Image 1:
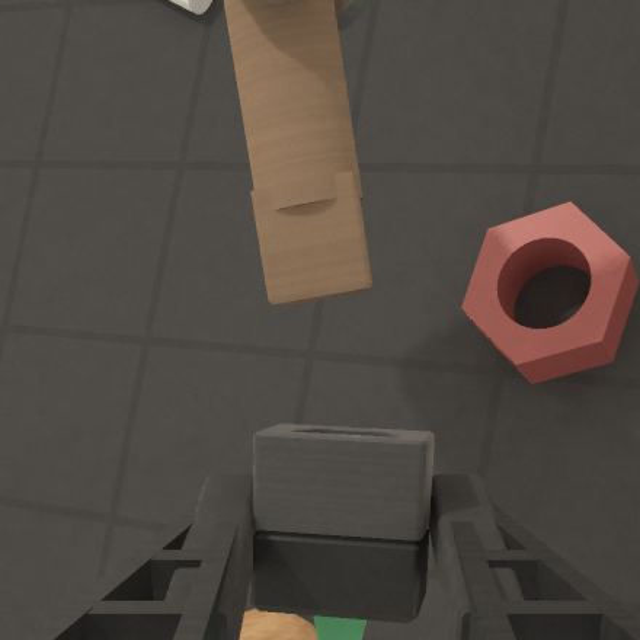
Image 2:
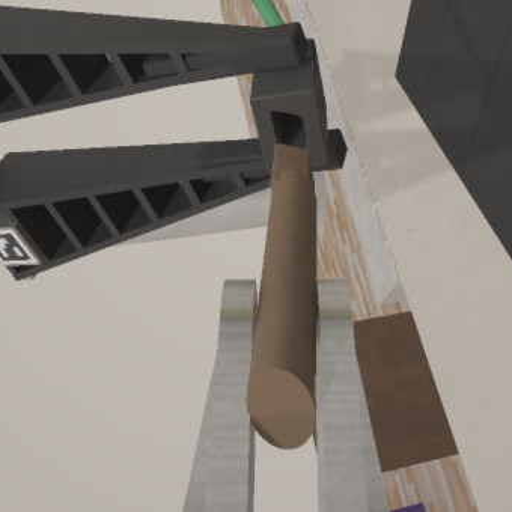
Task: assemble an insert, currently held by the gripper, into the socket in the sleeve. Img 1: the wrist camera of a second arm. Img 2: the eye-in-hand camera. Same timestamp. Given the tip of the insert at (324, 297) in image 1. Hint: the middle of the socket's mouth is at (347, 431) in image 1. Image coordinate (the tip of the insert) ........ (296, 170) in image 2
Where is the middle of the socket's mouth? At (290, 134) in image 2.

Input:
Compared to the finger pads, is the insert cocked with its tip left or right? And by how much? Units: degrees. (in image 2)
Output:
3° right

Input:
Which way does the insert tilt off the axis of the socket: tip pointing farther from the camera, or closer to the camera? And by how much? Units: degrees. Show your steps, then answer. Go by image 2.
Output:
If it were straight, the insert would be seen about 42° from end-on
It's seen about 30° from end-on
Its back end leans 42 - 30 = 12° closer to the camera, so its tip points farther from the camera
Answer: 12° farther

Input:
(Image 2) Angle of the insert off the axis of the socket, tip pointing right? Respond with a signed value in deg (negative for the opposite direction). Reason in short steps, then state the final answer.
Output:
Tip at (296, 170)
50 mm back along its center line: (284, 356)
If it were straight, that would be at (293, 402)
The difference has a component of 9.7 px left
At about 7.13 px/mm, that's 9.7 / 7.13 = 1.4 mm
Its back end leans asin(1.4 / 50) = 2° that way, so its tip points right
Answer: 2

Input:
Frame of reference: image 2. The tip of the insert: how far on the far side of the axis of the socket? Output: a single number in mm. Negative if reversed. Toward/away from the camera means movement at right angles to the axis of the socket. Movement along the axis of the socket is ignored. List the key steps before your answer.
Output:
Image 2: tip at (296, 170), socket at (290, 134)
Image 1: tip at (324, 297), socket at (347, 431)
Let g be the gap along the axis, d the offset away from image 2's camera, and s the offset to the right in image 2
s ≈ 1.4 mm
In image 2 it looks 7.4 mm out along the axis: 0.62 g + 0.78 d - 0.01 s = 7.4
In image 1 it looks 17.8 mm out along the axis: 1.0 g - 0.03 d + 0.09 s = 17.8
Solving: g = 17.5 mm, d = -4.4 mm
Answer: -4.4

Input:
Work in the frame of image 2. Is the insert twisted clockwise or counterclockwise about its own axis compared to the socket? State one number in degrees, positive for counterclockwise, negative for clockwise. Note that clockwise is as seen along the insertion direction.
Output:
-1

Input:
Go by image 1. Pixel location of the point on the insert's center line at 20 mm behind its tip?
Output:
(300, 143)

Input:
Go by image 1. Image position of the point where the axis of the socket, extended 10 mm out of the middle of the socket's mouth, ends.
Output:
(350, 356)

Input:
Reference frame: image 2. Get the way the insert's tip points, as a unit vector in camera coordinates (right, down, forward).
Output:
[0.05, -0.42, 0.91]

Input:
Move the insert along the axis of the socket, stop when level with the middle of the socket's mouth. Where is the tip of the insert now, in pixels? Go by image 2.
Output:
(297, 118)

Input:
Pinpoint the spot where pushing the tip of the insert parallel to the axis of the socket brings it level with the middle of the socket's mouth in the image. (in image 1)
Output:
(320, 428)
